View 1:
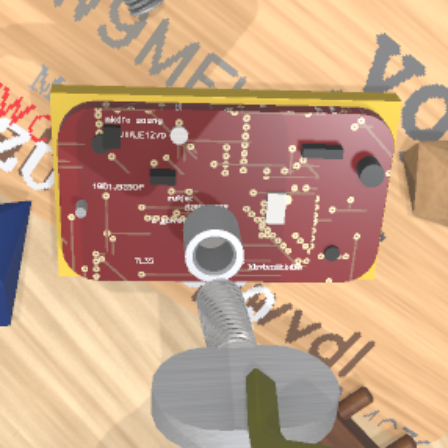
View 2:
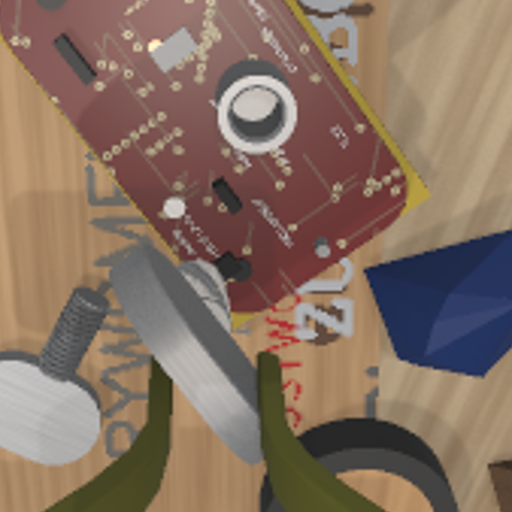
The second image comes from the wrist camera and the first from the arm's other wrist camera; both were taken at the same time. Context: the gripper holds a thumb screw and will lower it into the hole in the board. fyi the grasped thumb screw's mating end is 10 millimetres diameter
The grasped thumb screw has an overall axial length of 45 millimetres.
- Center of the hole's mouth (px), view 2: (257, 114)
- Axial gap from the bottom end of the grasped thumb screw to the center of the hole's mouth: 57 mm
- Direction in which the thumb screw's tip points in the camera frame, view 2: [-0.02, -0.29, 0.96]
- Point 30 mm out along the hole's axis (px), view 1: (222, 311)
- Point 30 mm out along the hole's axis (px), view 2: (267, 156)
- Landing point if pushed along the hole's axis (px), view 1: (203, 190)
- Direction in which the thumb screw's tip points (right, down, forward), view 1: [-0.14, -0.61, 0.78]
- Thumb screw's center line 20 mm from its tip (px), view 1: (233, 354)
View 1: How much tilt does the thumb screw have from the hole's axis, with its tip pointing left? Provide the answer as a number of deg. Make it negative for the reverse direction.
3.6
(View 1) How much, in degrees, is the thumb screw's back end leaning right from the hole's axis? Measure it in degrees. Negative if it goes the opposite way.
3.6
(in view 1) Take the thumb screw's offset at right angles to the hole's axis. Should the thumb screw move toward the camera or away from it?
away
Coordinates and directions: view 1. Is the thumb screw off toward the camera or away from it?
toward
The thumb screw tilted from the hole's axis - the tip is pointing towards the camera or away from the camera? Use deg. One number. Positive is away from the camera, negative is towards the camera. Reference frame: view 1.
-5.0
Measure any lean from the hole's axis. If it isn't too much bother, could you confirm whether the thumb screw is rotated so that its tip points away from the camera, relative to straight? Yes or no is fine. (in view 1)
No
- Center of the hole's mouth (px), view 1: (214, 256)
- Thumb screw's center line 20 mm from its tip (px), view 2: (198, 324)
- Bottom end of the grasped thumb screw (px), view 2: (195, 287)
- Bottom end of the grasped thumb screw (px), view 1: (218, 297)
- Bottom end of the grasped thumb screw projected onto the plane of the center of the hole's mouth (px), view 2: (191, 183)
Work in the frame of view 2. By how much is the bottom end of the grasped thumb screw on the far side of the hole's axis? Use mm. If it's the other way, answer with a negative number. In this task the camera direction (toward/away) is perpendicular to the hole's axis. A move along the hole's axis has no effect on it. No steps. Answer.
13
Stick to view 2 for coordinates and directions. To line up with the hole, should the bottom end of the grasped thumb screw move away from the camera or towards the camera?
Towards
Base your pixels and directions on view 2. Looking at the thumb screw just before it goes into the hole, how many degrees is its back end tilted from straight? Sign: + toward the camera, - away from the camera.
+5.9°
